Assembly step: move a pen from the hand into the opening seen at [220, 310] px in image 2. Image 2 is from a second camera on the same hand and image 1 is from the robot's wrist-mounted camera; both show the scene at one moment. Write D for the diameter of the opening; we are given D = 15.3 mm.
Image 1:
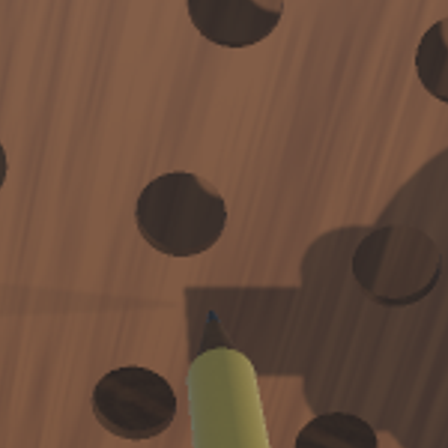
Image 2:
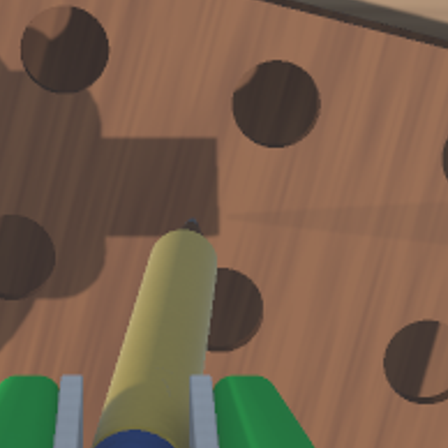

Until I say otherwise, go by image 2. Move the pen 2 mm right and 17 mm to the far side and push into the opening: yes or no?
No. Swing the pen's back end 6.0 deg right, pivoting on its leading end. Then make that move, and push it straight in.
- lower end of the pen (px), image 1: [211, 313]
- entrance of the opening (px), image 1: [180, 214]
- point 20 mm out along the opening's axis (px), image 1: [172, 264]
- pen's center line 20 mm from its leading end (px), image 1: [219, 366]
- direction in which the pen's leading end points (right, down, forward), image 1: [-0.10, -0.38, 0.92]
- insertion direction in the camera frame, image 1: [0.00, -0.42, 0.91]
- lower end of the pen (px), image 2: [192, 220]
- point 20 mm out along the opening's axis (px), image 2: [227, 347]
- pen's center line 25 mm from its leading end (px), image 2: [183, 264]
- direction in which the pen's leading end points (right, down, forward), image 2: [0.10, -0.14, 0.99]
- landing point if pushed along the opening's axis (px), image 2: [192, 216]
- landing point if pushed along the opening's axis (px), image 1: [212, 305]
